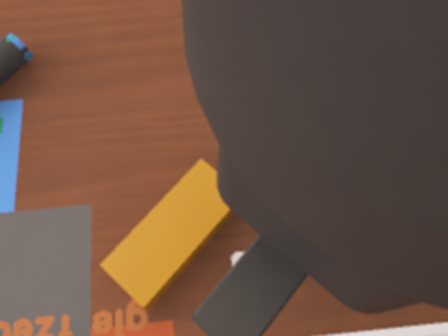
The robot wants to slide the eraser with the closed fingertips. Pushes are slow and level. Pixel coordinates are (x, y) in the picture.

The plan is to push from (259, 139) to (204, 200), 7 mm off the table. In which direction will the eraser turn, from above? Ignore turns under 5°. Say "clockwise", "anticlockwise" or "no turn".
no turn
